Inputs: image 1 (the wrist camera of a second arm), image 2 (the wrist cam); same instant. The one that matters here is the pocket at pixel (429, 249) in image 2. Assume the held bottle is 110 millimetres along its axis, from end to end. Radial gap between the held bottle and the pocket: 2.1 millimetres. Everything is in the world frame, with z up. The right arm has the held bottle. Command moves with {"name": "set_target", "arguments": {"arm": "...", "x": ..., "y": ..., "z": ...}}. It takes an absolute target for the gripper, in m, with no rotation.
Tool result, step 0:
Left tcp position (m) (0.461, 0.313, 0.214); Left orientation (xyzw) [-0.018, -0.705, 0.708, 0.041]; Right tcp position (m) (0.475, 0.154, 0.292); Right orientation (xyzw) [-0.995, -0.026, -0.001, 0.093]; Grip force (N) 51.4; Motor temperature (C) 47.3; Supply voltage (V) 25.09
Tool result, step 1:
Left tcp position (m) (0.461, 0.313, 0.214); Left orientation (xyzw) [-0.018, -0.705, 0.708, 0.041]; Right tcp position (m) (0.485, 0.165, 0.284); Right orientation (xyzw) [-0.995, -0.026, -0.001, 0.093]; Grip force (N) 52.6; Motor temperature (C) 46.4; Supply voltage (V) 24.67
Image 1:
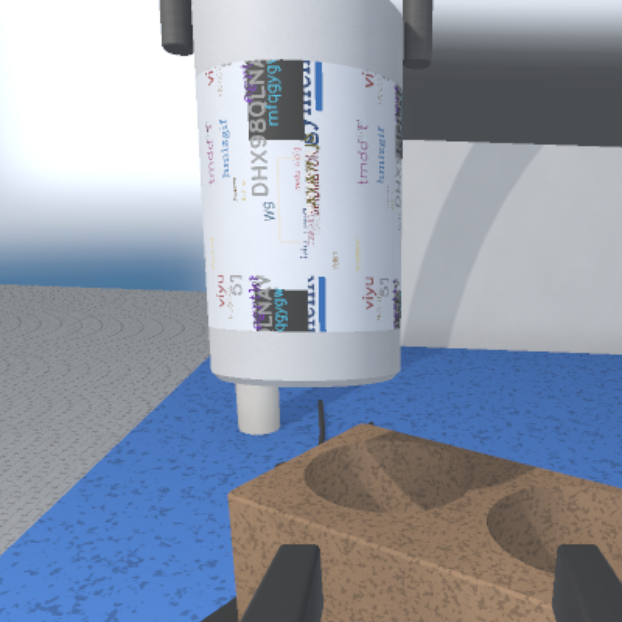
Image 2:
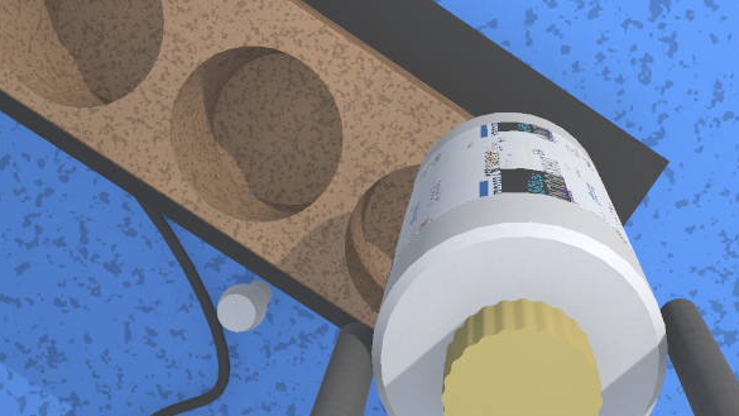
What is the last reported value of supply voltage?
24.67 V
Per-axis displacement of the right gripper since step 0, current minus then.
(0.010, 0.011, -0.008)
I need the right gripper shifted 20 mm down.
{"name": "set_target", "arguments": {"arm": "right", "x": 0.485, "y": 0.165, "z": 0.264}}
